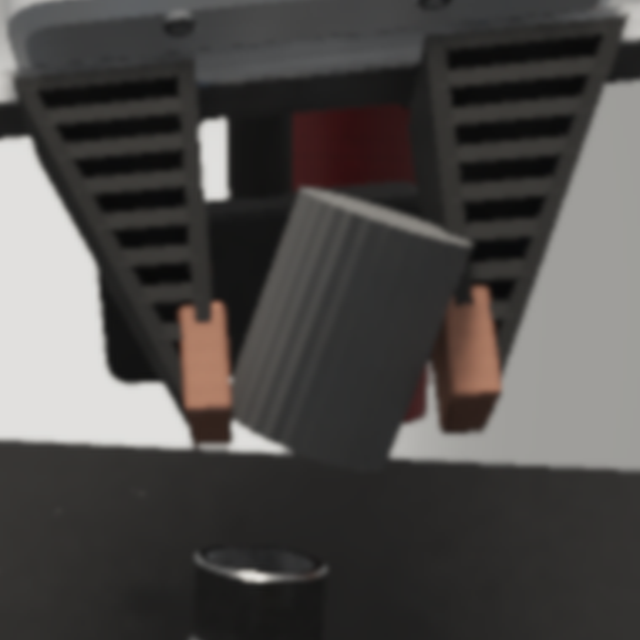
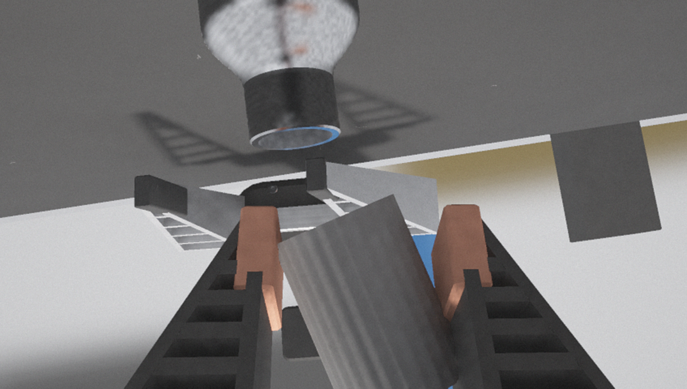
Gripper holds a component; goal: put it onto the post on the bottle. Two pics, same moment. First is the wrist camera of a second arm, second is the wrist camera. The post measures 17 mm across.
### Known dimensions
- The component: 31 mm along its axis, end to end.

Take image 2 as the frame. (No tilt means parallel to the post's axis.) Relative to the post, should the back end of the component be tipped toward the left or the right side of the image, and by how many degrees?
Toward the left side, 16 degrees
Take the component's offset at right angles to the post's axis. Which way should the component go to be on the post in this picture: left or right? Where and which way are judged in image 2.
left
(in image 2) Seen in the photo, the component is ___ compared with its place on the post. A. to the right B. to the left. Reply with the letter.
A
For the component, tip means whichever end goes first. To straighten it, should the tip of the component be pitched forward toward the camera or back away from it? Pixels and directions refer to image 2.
The tip should be pitched back away from the camera.
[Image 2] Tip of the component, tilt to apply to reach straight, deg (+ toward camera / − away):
-5°
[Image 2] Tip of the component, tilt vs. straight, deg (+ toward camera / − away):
5°
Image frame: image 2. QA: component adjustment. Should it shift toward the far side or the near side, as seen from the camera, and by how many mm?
Far side, 5.2 mm
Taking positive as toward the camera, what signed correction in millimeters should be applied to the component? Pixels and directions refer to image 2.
-5.2 mm
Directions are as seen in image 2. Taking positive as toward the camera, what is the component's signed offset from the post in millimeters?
+5.2 mm
